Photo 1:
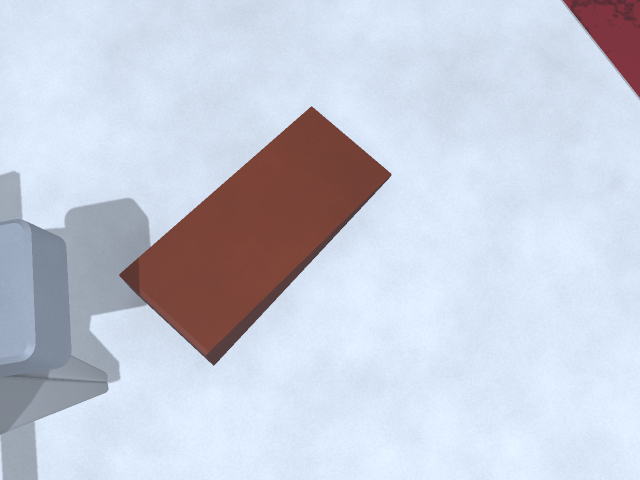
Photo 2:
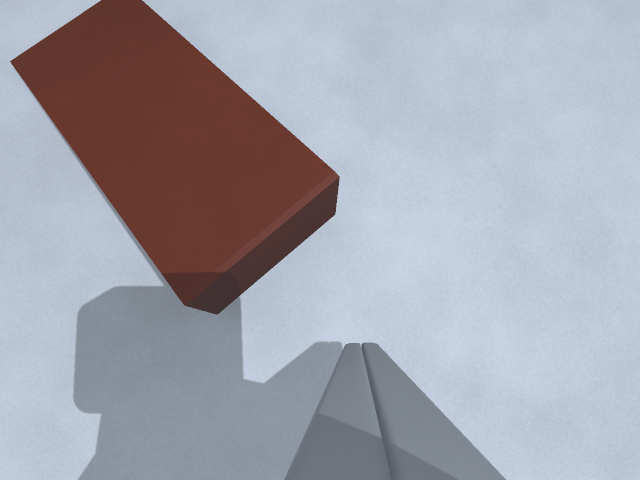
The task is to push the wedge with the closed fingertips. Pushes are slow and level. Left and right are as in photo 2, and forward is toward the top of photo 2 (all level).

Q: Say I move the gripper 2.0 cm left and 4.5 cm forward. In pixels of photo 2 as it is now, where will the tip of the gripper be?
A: (282, 178)

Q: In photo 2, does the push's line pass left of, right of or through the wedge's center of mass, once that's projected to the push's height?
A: Right of it

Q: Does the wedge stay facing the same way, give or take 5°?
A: No
